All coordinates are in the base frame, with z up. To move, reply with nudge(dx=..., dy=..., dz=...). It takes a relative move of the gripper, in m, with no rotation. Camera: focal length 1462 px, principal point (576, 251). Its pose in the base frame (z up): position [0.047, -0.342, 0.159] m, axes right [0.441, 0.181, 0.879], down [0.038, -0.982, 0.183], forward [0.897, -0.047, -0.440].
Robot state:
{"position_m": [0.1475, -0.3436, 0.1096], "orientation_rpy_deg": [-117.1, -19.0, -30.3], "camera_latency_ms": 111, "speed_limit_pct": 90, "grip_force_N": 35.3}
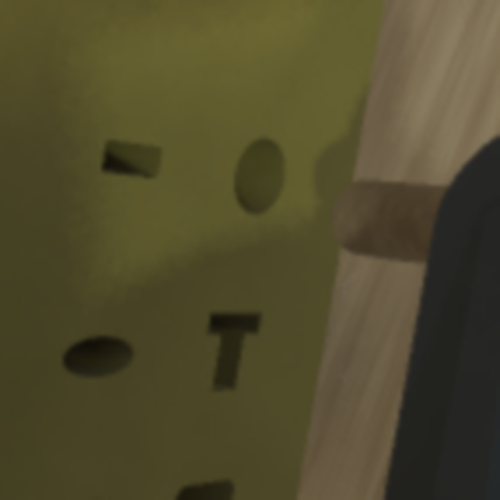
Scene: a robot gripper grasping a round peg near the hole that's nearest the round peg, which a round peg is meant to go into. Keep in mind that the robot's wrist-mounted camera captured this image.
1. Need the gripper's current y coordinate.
-0.3436 m
